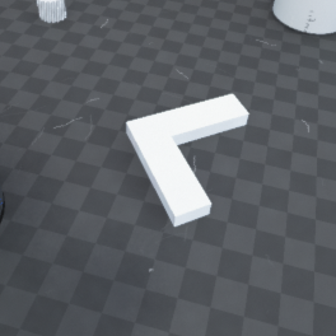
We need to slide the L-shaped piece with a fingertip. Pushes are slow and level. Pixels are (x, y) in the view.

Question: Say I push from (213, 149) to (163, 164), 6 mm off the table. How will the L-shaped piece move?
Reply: It slides, and turns clockwise by about 5° (seen from above).
